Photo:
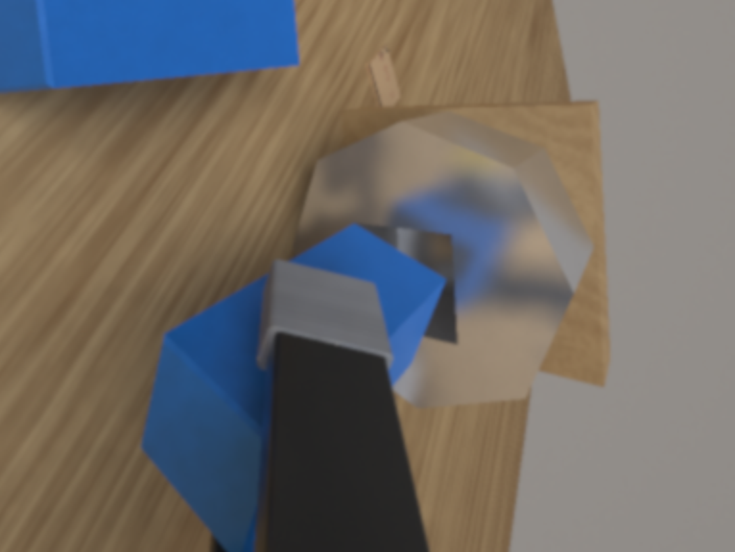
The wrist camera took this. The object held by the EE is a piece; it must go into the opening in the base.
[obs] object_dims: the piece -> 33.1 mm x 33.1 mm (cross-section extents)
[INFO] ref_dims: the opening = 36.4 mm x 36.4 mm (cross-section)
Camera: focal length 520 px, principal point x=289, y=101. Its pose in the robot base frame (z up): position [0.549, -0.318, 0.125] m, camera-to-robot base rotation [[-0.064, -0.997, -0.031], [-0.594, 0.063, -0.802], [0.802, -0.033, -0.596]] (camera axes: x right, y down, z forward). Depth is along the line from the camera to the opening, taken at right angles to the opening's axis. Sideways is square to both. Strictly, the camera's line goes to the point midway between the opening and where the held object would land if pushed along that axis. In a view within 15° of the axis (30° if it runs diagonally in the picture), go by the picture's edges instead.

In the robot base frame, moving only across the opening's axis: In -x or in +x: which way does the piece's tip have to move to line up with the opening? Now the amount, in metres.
0.0007 m -x
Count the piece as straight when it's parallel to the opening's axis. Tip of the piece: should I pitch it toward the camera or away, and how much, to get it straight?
Away, 3°
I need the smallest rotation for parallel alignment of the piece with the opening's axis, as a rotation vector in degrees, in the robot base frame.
[1, 0, -3]
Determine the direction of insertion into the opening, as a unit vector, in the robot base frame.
[0.00, -1.00, 0.00]
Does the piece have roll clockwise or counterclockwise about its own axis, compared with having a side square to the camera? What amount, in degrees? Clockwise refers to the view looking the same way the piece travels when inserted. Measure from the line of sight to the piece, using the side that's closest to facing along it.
23° counterclockwise
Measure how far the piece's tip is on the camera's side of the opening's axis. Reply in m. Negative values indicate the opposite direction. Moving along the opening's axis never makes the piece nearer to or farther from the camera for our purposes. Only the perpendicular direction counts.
-0.0002
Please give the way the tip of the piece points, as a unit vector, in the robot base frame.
[0.05, -1.00, 0.02]
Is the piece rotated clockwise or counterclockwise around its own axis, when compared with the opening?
clockwise
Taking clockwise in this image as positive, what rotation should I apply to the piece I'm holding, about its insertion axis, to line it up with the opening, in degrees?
-24°
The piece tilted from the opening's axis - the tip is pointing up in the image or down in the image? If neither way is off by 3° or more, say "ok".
ok
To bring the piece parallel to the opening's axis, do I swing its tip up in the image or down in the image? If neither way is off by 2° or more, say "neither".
neither
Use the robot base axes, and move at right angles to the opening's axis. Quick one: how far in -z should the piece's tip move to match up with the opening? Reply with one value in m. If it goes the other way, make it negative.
-0.0009
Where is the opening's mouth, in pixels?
x=402, y=280
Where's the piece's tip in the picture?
x=383, y=290
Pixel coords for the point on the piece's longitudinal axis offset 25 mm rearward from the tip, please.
x=343, y=325
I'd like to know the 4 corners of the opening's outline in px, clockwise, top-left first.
x=353, y=222, x=451, y=234, x=457, y=345, x=359, y=320
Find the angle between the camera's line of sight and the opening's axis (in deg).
33
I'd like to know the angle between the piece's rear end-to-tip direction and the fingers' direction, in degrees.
38
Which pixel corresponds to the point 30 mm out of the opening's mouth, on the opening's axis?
x=360, y=314
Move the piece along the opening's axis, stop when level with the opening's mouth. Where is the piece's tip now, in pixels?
x=400, y=277
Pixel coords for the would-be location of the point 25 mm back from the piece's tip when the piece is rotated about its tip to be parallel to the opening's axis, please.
x=344, y=321
